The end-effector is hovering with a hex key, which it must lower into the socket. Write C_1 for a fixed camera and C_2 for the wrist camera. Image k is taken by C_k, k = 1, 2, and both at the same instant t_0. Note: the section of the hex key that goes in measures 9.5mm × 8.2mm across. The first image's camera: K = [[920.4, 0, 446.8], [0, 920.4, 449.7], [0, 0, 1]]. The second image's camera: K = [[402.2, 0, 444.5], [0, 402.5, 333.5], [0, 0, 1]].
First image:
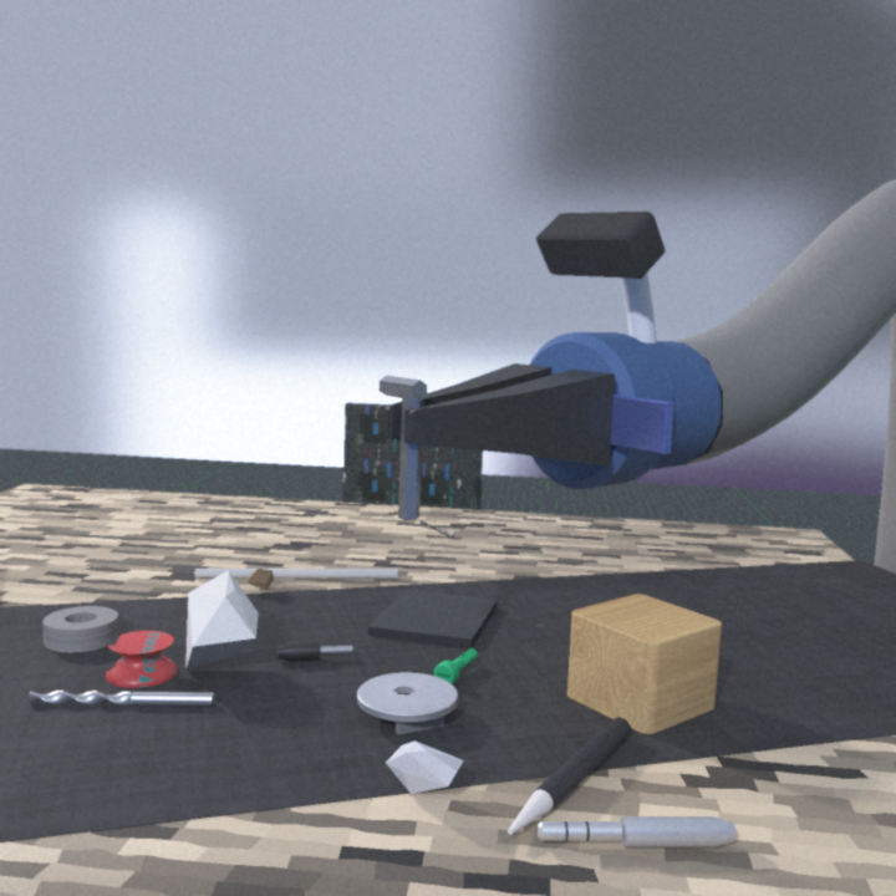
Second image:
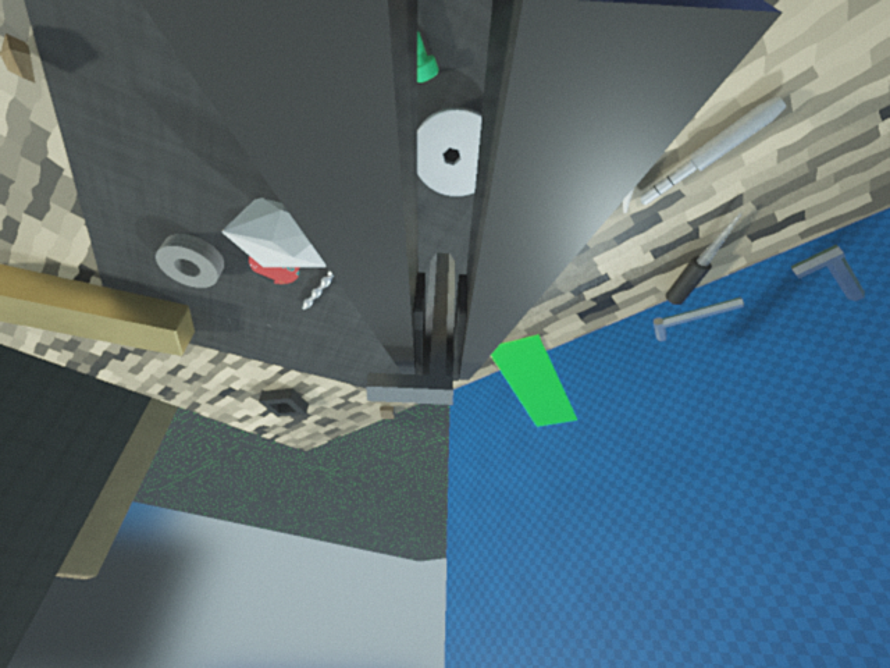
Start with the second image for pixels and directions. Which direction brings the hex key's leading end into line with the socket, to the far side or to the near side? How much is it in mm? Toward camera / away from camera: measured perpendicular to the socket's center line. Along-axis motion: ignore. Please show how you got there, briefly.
The second image: leading end at [442, 260], socket at [451, 156]
The first image: leading end at [408, 518], socket at [404, 690]
Let g be the gap along the axis, d the offset away from the second image's camera, and s the offset to the right in the second image
s ≈ -2.1 mm
In the second image it looks 36.7 mm out along the axis: 0.47 g + 0.88 d + 0.01 s = 36.7
In the first image it looks 74.1 mm out along the axis: 0.91 g - 0.25 d - 0.32 s = 74.1
Solving: g = 80.4 mm, d = -1.2 mm
Answer: far side, 1.2 mm
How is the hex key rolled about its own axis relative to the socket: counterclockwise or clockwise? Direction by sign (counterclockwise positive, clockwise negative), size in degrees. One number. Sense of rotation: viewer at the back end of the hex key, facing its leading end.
13
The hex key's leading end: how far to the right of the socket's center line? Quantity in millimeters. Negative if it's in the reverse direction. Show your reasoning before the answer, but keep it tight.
Leading end at [442, 260], socket at [451, 156]
Gap along the axis ≈ 80.0 mm
Pushed straight in, it lands at [447, 153]
Its miss has a component of 4.1 px left
Scale that way ≈ 1.96 px/mm
Offset = 4.1 / 1.96 = 2.1 mm
Answer: -2.1
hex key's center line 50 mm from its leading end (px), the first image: [412, 406]
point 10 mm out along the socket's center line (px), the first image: [405, 669]
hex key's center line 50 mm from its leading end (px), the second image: [437, 368]
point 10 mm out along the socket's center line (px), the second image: [451, 167]
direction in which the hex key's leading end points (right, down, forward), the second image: [0.03, -0.78, 0.62]
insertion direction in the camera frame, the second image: [0.03, -0.79, 0.61]
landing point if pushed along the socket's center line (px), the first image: [404, 688]
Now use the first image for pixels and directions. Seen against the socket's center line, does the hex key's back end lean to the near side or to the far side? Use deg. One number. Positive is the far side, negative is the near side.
0
